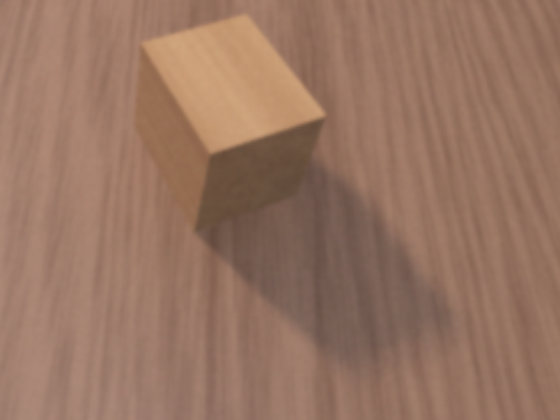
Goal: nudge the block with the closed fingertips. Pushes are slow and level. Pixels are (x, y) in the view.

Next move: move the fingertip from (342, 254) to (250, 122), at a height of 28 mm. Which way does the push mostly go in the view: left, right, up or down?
up

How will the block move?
It slides along with almost no turn.
